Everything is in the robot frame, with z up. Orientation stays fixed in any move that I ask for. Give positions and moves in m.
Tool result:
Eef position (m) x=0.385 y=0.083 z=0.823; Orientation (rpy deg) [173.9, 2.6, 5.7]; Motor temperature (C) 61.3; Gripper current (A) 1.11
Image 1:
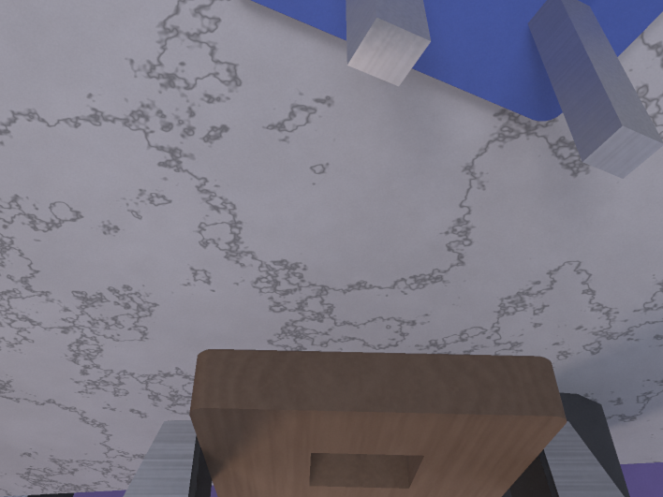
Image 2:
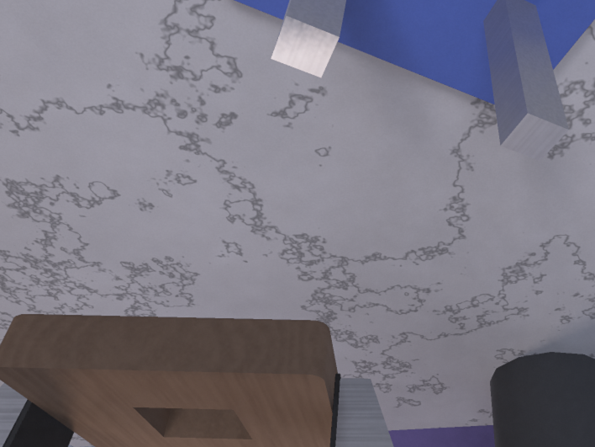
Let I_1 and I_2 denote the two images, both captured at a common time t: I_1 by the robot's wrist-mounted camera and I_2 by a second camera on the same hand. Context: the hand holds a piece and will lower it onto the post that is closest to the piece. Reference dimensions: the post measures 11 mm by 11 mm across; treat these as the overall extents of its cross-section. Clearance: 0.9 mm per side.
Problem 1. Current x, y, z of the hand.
x=0.385 y=0.083 z=0.823

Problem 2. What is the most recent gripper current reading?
1.11 A

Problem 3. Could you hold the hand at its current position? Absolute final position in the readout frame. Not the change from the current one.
x=0.385 y=0.083 z=0.823
